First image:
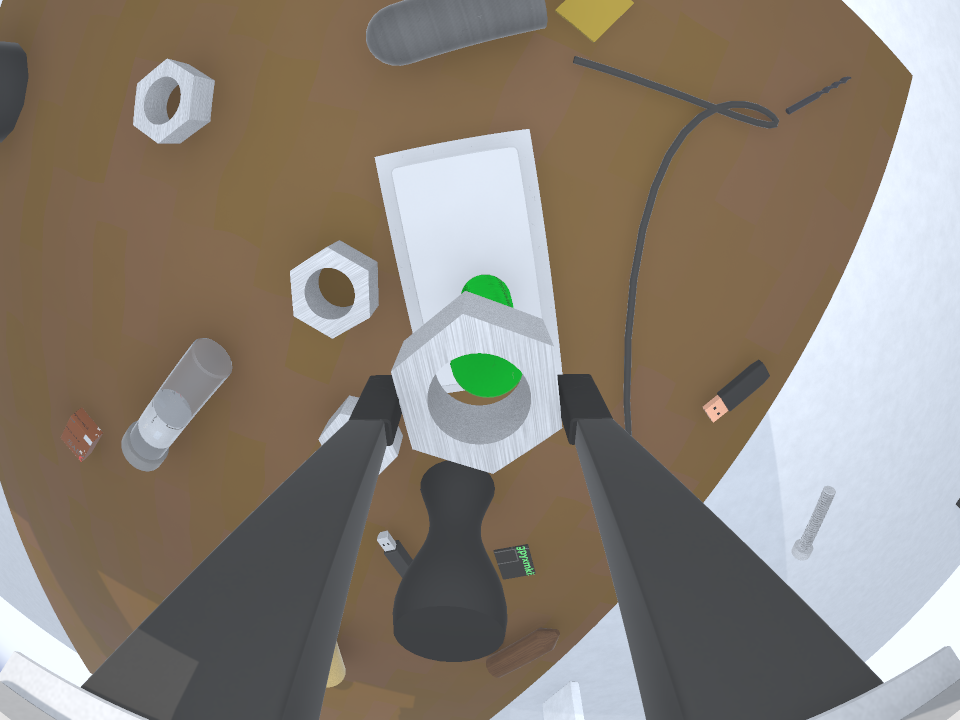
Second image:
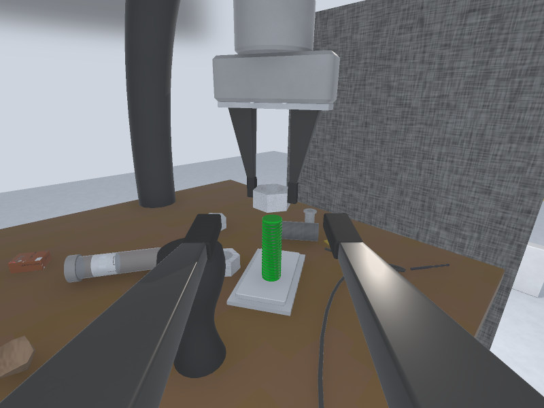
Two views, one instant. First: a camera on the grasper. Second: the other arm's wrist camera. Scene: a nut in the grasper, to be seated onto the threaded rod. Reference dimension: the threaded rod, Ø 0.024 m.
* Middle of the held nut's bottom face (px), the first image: (479, 366)
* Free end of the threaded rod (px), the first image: (488, 365)
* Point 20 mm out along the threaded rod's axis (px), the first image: (489, 396)
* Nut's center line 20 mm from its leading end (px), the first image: (479, 400)
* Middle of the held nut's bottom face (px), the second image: (271, 206)
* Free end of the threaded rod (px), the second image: (272, 218)
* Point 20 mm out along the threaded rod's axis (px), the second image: (272, 201)
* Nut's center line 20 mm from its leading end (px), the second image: (272, 189)
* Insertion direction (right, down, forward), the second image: [-0.01, 0.94, 0.34]
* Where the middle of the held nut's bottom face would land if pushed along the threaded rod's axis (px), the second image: (271, 216)
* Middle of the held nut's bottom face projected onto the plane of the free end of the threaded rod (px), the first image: (479, 349)

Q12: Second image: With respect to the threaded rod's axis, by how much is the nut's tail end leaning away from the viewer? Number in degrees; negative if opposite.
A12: 0

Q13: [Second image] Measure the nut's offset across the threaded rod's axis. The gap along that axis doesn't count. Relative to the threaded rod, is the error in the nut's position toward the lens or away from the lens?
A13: Away from the lens

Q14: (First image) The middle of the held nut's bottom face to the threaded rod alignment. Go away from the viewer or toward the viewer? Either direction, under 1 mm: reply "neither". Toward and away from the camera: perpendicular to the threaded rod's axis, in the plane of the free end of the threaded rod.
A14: Away

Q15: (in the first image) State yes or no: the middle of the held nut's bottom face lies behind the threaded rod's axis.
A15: No
